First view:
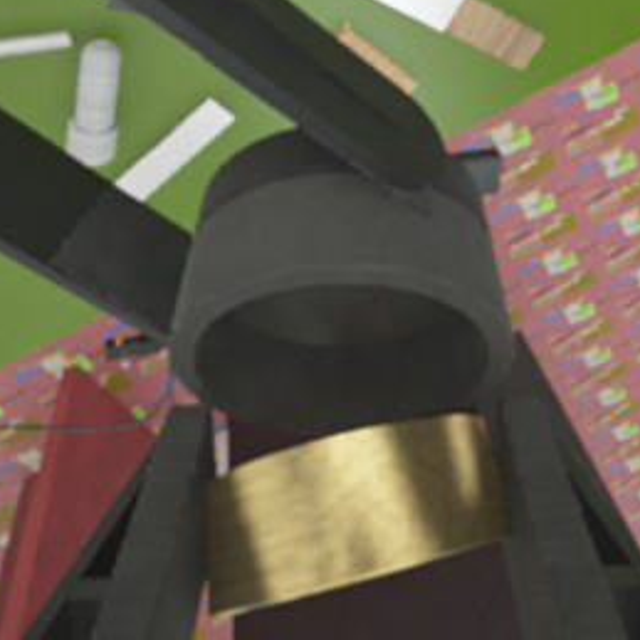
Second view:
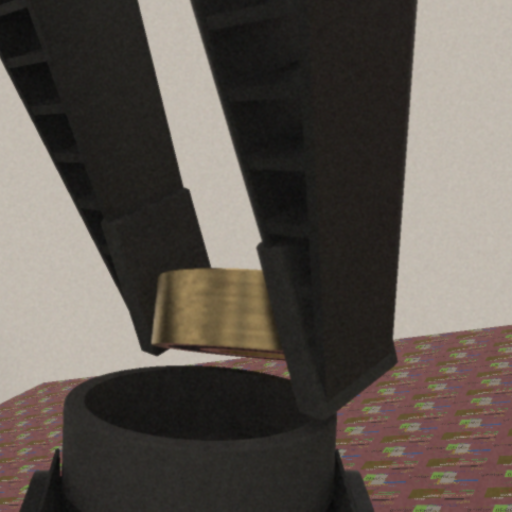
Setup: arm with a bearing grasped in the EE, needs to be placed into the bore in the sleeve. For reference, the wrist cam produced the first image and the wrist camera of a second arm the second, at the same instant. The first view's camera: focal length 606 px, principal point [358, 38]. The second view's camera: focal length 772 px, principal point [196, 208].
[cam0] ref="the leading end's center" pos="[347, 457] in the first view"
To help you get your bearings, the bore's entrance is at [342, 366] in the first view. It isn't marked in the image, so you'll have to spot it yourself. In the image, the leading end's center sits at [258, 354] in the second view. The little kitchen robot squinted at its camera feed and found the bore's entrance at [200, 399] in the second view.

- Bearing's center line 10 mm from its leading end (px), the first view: [362, 547]
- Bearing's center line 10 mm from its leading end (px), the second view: [262, 300]
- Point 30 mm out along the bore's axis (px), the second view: [206, 228]
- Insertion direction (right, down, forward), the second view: [-0.04, 1.00, 0.05]
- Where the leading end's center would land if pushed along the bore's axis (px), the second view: [256, 387]
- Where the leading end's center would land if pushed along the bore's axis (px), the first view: [347, 409]
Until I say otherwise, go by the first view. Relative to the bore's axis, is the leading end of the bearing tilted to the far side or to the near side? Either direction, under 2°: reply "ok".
Near side
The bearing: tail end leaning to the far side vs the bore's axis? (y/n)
Yes
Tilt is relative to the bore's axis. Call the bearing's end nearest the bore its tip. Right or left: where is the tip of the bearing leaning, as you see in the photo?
left
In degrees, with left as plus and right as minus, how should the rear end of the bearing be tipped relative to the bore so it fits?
+11°
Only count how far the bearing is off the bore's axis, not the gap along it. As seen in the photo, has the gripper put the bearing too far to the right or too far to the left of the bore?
It has put it too far to the right.
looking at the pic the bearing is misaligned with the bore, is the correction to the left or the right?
to the left
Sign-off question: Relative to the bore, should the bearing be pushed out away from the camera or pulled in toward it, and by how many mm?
In toward the camera, 13.7 mm
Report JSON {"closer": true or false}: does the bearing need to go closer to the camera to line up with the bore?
{"closer": true}
